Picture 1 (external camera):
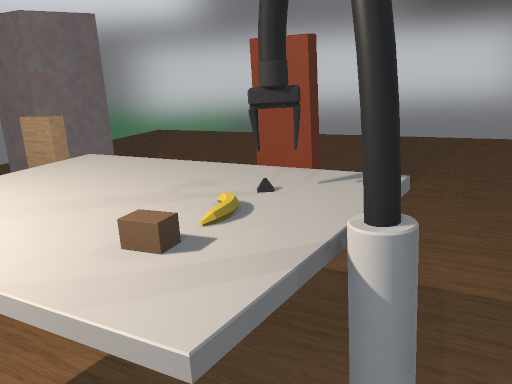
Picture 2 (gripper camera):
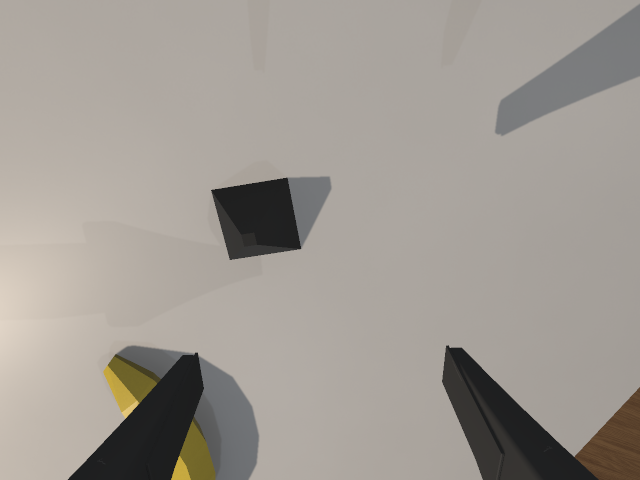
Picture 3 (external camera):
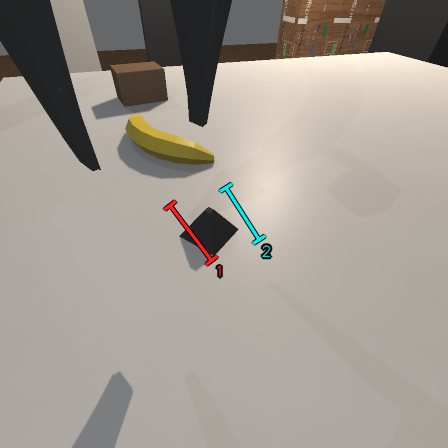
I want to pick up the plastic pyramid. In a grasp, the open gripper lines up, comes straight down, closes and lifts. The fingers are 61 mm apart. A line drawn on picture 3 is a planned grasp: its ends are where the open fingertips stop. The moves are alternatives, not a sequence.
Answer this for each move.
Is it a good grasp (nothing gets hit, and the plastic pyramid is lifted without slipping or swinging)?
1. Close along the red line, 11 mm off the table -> No
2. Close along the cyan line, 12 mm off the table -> No
